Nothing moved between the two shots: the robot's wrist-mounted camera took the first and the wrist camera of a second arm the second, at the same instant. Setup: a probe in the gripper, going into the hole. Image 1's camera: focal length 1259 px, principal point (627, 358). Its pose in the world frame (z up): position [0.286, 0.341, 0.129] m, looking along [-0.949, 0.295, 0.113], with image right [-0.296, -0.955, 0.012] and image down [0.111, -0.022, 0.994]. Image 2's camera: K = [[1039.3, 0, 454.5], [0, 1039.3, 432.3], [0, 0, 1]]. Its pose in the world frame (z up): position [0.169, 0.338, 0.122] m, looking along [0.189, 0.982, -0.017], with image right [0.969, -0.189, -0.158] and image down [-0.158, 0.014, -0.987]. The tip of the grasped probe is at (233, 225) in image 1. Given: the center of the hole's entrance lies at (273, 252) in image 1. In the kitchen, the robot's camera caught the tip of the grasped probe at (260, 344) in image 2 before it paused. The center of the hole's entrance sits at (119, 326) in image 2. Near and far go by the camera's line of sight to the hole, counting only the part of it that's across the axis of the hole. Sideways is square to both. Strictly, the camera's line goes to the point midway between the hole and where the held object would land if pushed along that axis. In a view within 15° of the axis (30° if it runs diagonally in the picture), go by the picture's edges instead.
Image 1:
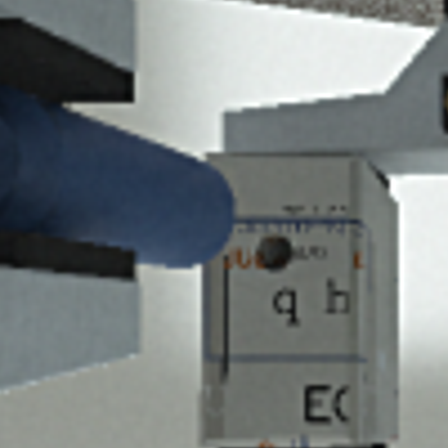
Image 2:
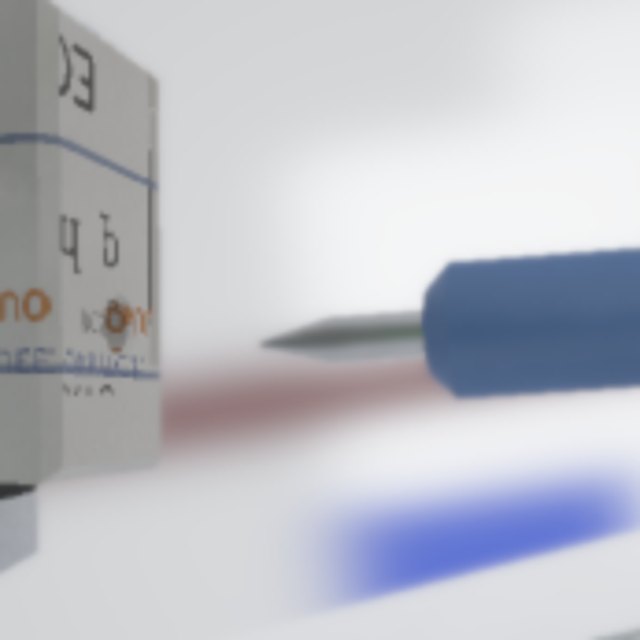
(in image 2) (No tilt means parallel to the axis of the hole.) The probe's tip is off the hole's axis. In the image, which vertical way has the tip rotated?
Down
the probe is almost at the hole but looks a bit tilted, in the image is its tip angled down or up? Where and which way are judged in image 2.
its tip is angled down.
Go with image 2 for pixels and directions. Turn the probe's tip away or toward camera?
away
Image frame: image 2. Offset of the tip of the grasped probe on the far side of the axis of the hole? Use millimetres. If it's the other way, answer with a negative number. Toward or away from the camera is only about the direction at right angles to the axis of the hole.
2
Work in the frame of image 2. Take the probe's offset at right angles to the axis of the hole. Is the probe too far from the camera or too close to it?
Too far from the camera, by 2 mm.
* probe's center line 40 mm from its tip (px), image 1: (51, 179)
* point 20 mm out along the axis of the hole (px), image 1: (226, 226)
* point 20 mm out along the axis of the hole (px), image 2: (371, 322)
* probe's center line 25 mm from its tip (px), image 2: (583, 321)
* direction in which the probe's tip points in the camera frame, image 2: [-0.99, 0.06, 0.08]
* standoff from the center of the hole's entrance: 11 mm
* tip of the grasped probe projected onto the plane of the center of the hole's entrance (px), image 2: (130, 345)
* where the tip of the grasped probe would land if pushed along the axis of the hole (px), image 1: (258, 239)
